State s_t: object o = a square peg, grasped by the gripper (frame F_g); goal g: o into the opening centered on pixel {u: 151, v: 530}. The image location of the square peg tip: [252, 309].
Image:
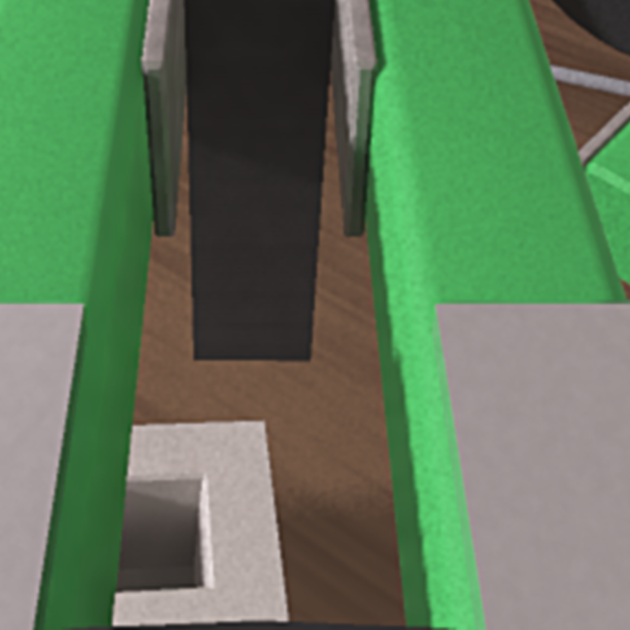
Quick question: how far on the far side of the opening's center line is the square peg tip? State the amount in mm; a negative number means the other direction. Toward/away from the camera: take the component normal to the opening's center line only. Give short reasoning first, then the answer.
Tip at [252, 309], opening at [151, 530]
Gap along the axis ≈ 39.3 mm
Pushed straight in, it lands at [226, 529]
Its miss has a component of 8.7 px away from the camera
Scale that way ≈ 7.77 px/mm
Offset = 8.7 / 7.77 = 1.1 mm
So: 1.1

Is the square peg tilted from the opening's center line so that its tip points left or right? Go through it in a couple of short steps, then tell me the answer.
Tip at [252, 309]
30 mm back along its center line: [256, 116]
If it were straight, that would be at [277, 95]
The difference has a component of 20.3 px left
At about 10.06 px/mm, that's 20.3 / 10.06 = 2.0 mm
Its top leans asin(2.0 / 30) = 4° that way, so its tip points right
So: Right

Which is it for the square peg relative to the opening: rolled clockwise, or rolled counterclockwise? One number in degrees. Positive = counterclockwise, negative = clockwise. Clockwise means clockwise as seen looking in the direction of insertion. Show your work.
Across its tip, its midline runs from [196, 308] to [308, 309]
Matched to the opening, that would run from [196, 313] to [308, 304]
So it's rolled about 6° clockwise
So: -6

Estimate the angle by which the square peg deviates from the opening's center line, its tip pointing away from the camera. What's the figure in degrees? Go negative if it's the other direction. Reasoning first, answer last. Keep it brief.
If it were straight, the square peg would be seen about 42° from end-on
It's seen about 36° from end-on
Its top leans 42 - 36 = 6° toward the camera, so its tip points away from the camera
So: 6
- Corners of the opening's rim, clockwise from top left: [96, 480], [203, 475], [209, 585], [93, 591]
